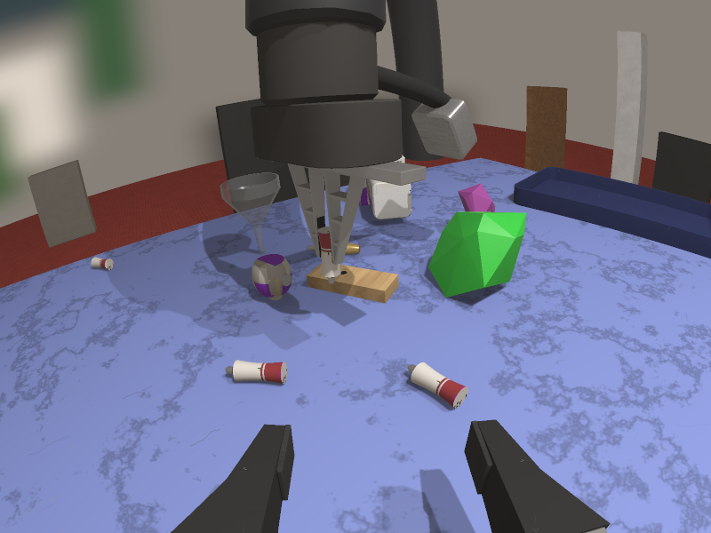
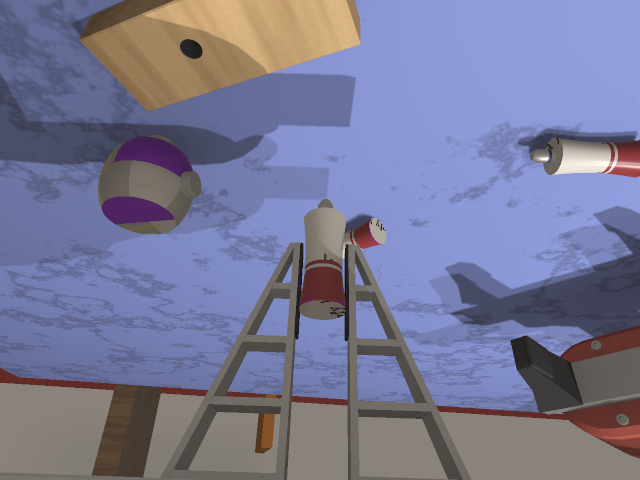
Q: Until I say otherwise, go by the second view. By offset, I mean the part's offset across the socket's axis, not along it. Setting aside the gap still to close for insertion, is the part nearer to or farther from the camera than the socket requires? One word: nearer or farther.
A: farther
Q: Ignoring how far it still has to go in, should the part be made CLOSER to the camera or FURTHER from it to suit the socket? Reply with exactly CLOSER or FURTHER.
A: CLOSER
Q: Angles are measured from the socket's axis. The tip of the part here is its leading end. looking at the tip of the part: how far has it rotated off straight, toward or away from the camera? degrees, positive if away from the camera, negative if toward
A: +3°
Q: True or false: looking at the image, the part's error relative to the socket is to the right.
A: True
